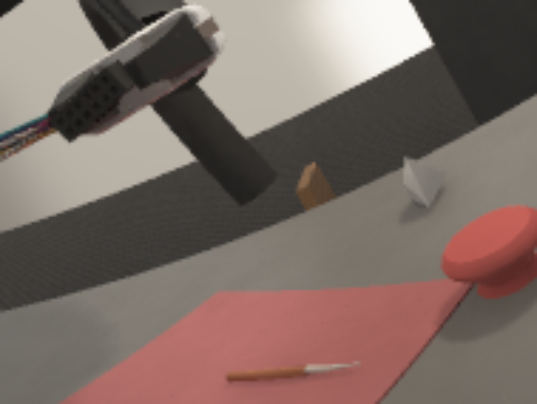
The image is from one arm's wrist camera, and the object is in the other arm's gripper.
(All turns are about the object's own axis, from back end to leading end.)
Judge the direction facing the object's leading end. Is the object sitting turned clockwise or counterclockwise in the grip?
counterclockwise
